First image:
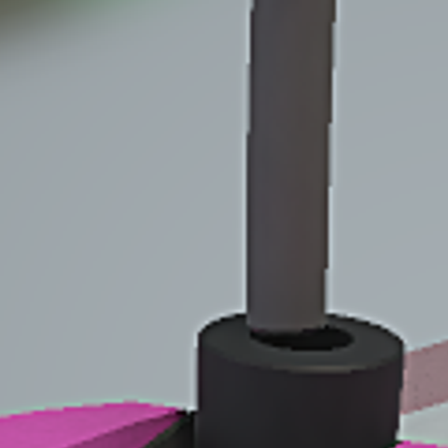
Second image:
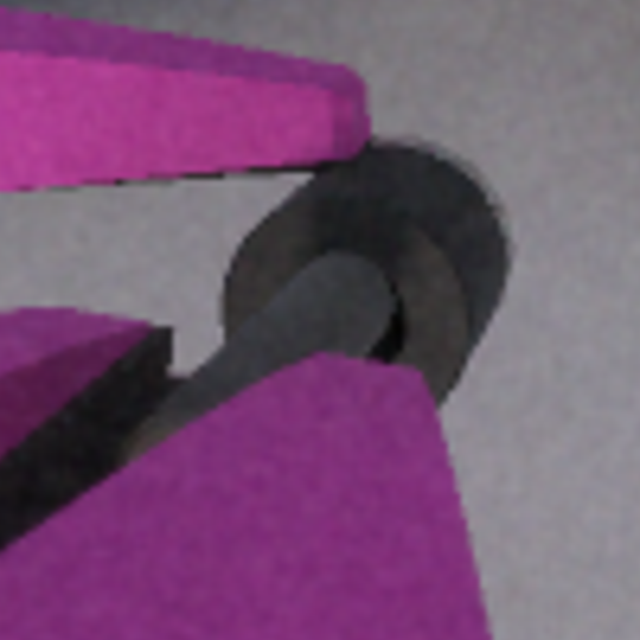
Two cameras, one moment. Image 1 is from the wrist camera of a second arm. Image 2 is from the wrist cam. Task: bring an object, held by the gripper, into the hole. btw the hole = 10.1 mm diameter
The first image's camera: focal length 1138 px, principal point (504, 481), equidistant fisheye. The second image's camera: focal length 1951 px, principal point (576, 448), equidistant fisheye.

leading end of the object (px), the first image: (286, 328)
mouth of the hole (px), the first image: (302, 335)
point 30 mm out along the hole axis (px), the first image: (328, 20)
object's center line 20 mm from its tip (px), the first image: (289, 120)
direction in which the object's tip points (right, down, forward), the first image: [-0.05, 0.95, 0.32]
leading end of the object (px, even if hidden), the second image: (344, 300)
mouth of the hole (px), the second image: (344, 320)
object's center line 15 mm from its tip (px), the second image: (306, 343)
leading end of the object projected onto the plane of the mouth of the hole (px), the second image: (345, 299)
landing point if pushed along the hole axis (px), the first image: (285, 333)
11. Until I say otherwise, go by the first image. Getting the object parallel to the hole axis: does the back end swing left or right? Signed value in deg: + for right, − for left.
3
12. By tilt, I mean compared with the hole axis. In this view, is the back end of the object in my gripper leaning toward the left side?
Yes
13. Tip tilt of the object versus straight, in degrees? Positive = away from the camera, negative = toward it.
-4°
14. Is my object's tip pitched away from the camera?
No.
